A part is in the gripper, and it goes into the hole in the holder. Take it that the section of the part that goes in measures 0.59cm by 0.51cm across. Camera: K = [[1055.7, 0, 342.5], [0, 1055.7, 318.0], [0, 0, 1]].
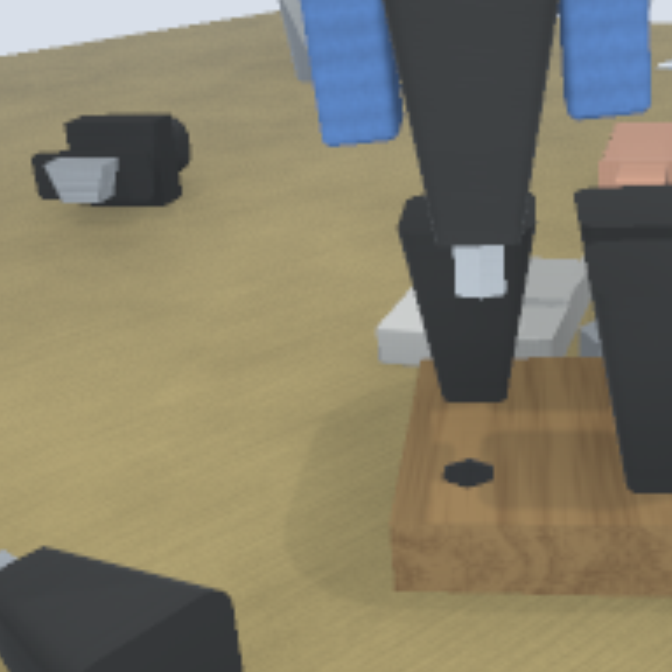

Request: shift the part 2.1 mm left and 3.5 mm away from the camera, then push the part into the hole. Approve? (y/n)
No. Tilt the part's top 9° towards the camera, pivoting on its tip. Then make that move, and guide it straight in.

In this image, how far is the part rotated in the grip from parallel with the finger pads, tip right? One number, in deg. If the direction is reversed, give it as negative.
-3
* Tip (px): (480, 292)
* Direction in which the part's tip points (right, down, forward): [0.06, 0.97, 0.24]

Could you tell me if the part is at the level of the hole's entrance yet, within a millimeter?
No
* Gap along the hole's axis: 23.7 mm
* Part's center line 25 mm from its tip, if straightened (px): (471, 48)
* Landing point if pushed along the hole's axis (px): (487, 488)
